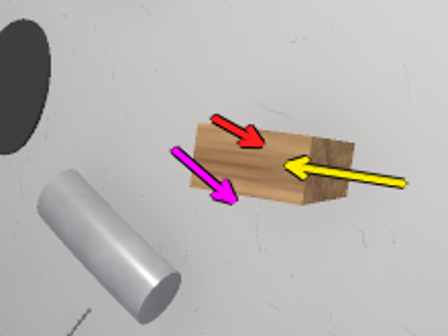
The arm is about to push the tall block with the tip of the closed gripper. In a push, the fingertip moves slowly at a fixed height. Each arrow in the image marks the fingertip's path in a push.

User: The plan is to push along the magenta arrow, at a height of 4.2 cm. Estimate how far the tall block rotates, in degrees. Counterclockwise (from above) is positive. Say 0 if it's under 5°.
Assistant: 27
